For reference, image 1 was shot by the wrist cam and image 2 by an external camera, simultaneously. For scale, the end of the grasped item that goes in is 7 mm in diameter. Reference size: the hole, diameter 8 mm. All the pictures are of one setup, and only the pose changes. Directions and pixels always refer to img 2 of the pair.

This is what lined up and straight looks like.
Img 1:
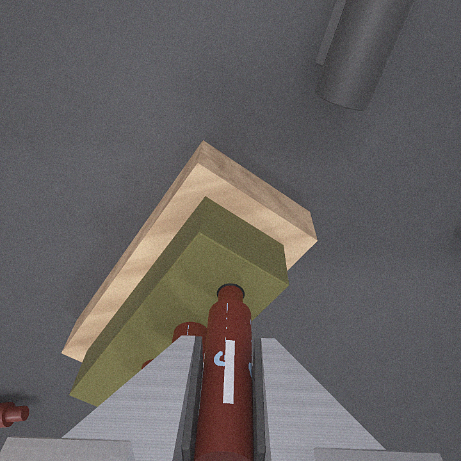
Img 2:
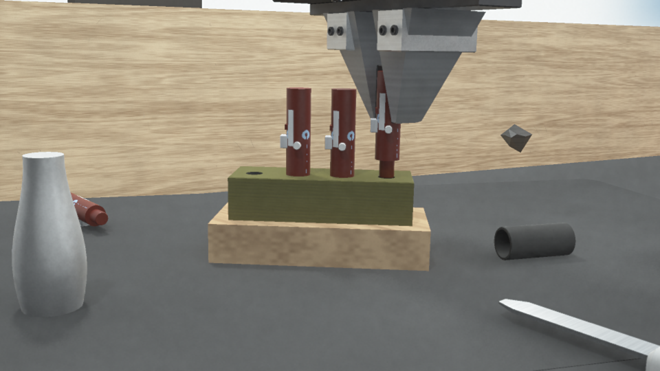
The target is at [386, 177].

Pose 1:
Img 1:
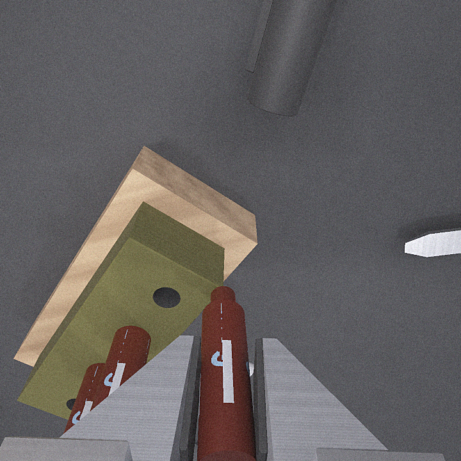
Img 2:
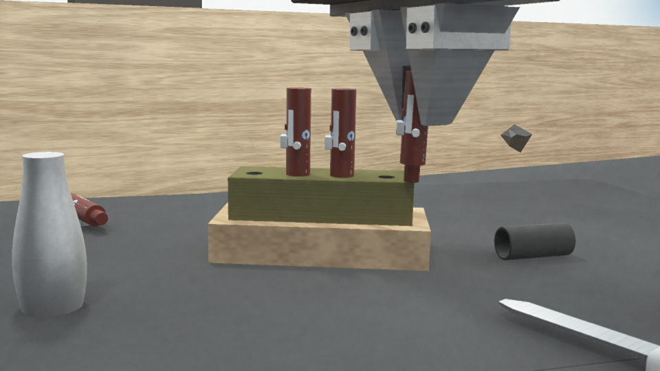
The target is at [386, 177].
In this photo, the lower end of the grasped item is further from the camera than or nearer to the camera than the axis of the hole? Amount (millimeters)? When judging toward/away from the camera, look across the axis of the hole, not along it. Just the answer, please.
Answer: 12 mm nearer

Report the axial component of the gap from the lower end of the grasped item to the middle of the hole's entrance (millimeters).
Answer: 1

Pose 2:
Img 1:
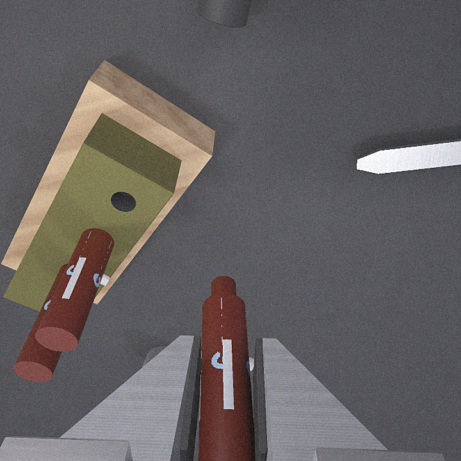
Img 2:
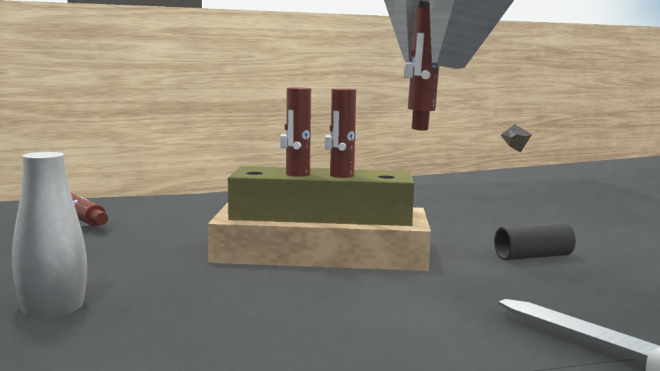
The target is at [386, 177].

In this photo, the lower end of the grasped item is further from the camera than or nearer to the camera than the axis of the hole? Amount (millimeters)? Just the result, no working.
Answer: 31 mm nearer

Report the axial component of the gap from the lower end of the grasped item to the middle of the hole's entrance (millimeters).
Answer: 26

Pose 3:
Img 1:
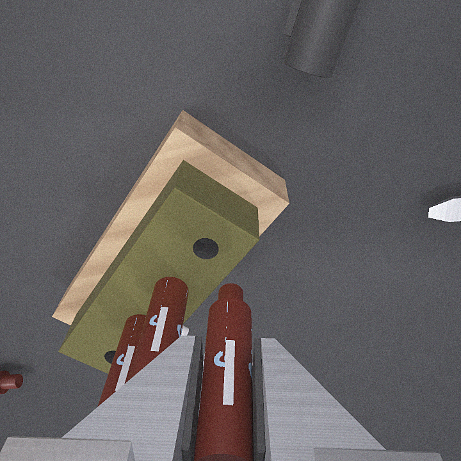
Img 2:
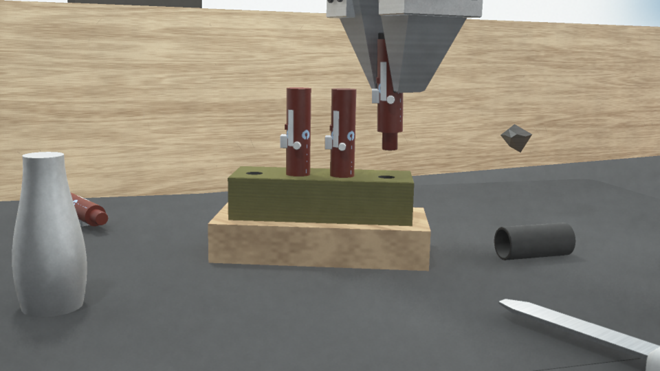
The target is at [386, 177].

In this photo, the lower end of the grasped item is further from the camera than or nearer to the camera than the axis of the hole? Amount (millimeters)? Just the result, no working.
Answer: 9 mm nearer

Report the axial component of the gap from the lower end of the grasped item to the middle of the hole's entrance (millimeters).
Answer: 14

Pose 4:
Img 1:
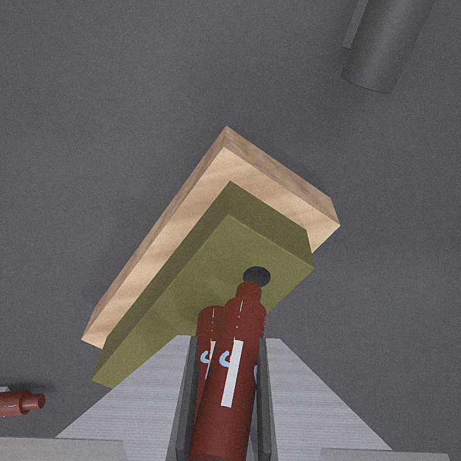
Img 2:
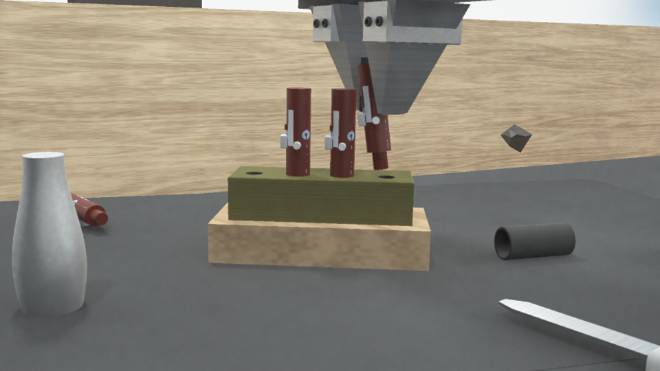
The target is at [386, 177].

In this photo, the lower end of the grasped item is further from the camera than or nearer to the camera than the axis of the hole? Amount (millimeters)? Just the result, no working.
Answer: 1 mm further

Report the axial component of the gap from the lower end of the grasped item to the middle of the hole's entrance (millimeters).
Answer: 4
